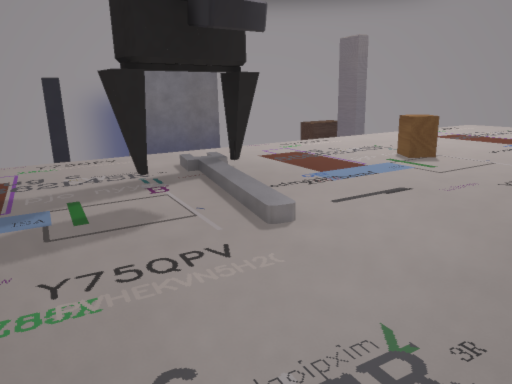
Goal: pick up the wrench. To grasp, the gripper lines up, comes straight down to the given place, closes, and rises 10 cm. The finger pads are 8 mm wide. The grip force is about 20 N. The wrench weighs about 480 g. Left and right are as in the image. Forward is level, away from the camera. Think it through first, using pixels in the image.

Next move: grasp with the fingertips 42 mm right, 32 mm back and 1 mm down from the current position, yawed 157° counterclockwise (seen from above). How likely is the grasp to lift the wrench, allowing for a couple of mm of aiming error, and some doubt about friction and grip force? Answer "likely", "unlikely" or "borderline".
Open fingertips: [177, 177] and [283, 168]
Their height above the table: 6 mm
Way in: clear.
The fingers overlap it by 6 mm from their tips.
Width at the pads: 19 mm
Once gripped, the pads press on it head-on.
Weight: about 480 g
Center of mass: [224, 174], 6 mm horizontally from the middle of where it's gripped
The pads can hold that.
Answer: likely
